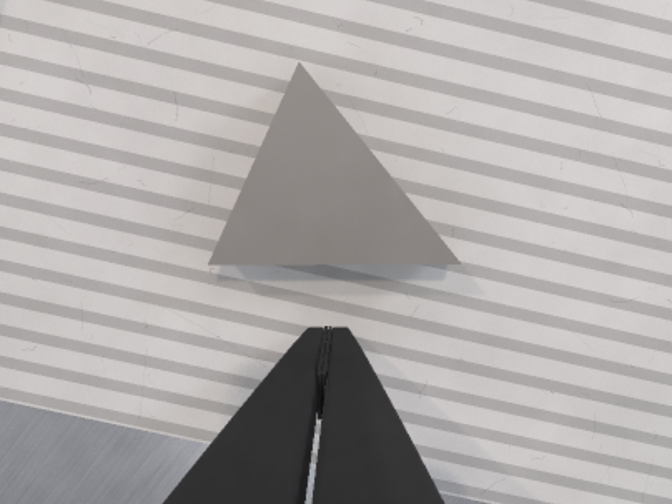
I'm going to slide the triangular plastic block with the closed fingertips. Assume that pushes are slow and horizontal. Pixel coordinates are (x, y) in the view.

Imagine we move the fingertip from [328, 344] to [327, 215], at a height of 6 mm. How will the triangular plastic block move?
It slides along with almost no turn.
